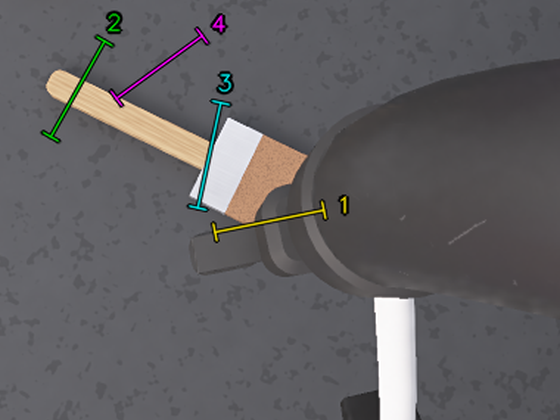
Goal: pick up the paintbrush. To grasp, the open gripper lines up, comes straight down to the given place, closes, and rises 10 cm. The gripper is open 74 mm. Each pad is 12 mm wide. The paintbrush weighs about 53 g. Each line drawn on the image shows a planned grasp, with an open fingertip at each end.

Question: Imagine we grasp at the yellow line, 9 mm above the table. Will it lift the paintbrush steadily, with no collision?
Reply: No.
